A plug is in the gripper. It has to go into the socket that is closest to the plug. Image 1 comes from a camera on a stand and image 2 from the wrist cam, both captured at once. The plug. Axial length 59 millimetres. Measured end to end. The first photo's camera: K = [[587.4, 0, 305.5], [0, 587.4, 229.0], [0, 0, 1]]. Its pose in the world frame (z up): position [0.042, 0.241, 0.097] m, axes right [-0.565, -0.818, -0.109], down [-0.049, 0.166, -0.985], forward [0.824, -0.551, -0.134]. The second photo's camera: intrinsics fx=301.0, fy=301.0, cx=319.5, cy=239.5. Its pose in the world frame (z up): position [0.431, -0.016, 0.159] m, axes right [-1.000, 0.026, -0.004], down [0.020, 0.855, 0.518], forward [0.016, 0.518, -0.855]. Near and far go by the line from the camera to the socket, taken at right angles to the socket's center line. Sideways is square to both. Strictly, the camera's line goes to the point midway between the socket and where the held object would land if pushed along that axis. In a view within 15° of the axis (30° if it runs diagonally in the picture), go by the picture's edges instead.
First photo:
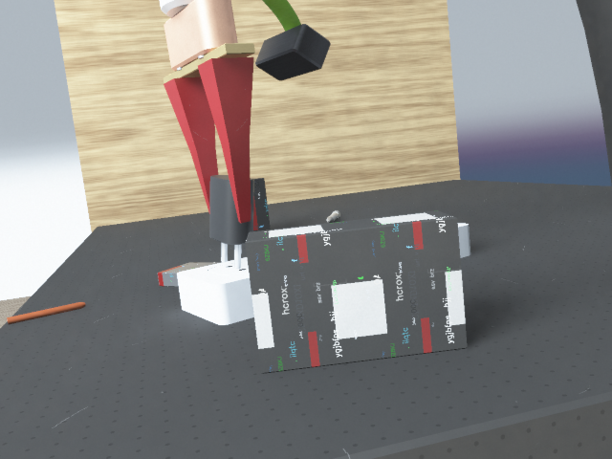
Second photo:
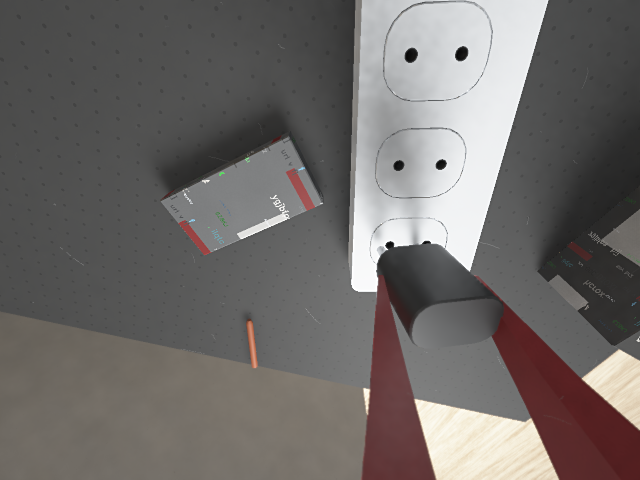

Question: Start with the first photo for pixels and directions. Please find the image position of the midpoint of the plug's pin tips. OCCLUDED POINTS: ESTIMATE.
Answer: [230, 264]

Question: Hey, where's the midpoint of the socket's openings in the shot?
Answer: [235, 268]

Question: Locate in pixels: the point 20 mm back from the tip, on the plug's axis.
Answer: [231, 235]

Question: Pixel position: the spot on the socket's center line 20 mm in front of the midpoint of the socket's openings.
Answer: [231, 238]

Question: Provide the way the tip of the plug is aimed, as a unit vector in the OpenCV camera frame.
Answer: [-0.04, 0.98, 0.19]

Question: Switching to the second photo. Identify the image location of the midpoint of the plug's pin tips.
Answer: [398, 247]

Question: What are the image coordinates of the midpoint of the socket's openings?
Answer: [408, 244]

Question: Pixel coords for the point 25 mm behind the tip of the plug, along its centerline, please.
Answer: [418, 273]

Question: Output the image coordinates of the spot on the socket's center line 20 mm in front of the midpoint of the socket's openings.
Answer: [418, 267]

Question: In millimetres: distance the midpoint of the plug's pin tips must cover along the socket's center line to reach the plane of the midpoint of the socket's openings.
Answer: 2 mm

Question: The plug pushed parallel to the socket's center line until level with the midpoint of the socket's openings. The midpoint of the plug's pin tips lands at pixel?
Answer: [397, 245]

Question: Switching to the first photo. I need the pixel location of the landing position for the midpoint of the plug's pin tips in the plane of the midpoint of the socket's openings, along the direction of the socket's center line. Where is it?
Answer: [231, 267]

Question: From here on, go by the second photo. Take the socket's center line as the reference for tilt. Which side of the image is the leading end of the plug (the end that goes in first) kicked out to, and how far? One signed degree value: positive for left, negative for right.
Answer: 9°

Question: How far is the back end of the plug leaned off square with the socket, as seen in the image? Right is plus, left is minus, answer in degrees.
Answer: 9°

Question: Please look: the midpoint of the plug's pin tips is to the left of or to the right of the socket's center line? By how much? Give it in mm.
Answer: 5 mm left

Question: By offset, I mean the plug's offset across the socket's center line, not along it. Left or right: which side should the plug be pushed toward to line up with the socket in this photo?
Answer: right

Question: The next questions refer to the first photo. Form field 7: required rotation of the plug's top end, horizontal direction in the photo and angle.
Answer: Left, 8°

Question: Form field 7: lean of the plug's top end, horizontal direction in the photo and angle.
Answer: Right, 8°

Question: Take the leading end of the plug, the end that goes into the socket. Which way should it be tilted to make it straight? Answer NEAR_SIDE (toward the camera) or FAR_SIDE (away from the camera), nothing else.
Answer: NEAR_SIDE

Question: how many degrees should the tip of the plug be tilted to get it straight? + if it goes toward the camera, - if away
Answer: +4°
